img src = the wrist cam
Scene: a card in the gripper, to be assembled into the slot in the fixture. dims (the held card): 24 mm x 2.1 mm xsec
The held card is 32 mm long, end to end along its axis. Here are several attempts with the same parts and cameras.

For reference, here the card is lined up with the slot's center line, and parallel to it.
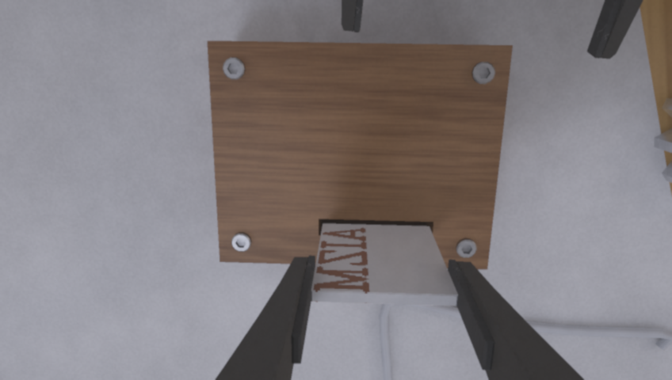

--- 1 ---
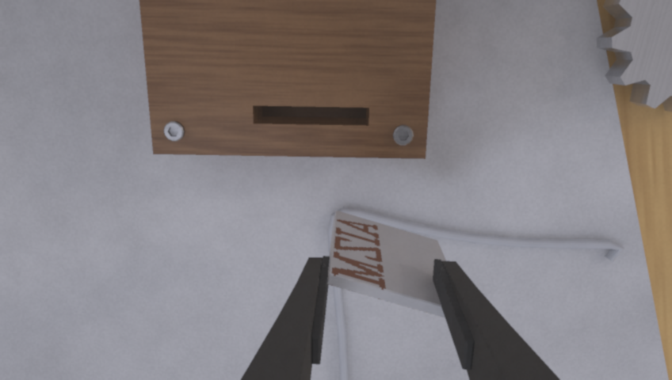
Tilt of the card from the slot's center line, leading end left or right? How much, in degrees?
Right, 1°
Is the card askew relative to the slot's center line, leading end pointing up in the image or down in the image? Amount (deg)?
0°
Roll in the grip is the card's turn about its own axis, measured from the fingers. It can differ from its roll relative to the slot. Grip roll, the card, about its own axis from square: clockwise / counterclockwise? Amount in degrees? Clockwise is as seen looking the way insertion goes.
Clockwise, 16°
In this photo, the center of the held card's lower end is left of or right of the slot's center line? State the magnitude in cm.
Right, 1.7 cm
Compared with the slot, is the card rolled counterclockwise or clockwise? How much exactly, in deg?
Clockwise, 16°
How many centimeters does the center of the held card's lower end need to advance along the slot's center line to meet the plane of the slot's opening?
Unclear from nearly end-on: roughly 0.3 to 1.5 cm. A look from the side would help.
